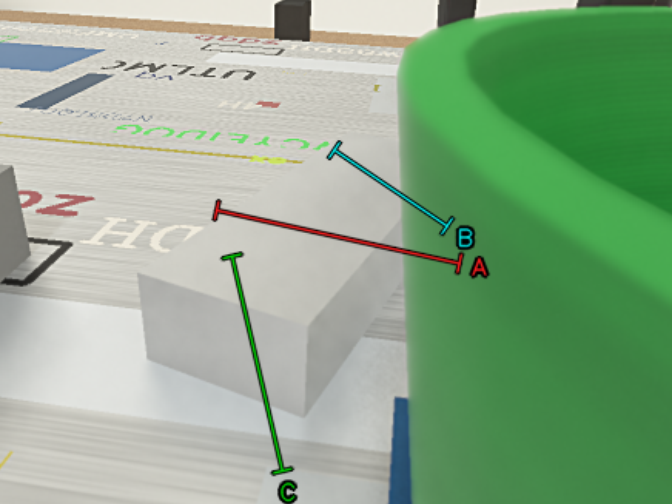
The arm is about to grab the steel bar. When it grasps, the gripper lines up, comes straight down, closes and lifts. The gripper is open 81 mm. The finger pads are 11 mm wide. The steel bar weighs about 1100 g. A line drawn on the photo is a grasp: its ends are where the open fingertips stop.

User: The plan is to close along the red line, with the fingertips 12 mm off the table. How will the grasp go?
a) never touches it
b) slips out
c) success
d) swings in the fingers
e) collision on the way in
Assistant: c
